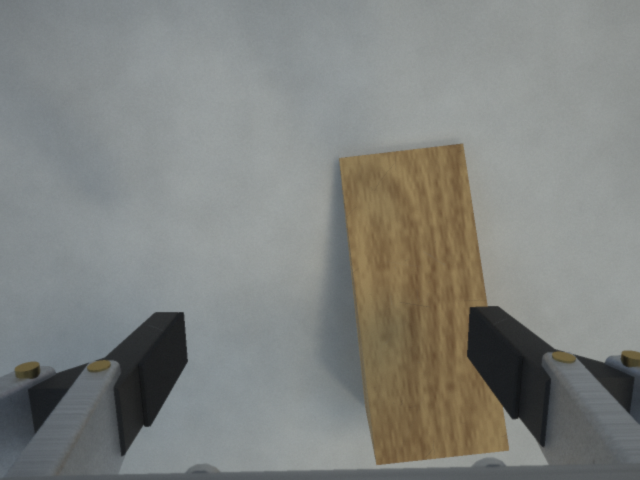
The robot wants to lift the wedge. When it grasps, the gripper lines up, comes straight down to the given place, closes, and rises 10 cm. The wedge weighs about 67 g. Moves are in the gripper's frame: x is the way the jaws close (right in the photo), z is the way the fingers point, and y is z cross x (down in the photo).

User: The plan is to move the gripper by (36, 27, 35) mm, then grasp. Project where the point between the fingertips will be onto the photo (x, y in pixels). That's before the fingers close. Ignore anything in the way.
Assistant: (419, 362)

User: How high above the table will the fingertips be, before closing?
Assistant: 20 mm

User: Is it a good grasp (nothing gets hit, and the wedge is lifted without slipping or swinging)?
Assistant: Yes

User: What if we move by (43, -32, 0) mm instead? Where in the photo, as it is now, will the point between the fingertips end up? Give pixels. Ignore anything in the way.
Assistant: (476, 226)

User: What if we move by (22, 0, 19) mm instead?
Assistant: (390, 310)
